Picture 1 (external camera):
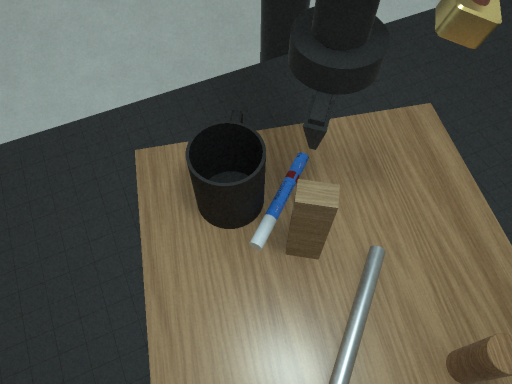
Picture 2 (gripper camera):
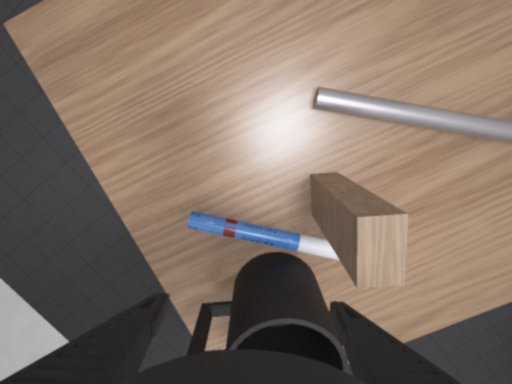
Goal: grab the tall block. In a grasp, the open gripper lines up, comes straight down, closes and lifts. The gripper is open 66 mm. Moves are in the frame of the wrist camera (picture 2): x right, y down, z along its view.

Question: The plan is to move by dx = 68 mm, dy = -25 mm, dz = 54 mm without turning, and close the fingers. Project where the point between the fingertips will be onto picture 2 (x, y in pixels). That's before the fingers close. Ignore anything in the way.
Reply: [365, 227]

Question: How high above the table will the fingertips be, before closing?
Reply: 94 mm

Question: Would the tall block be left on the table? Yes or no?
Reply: No
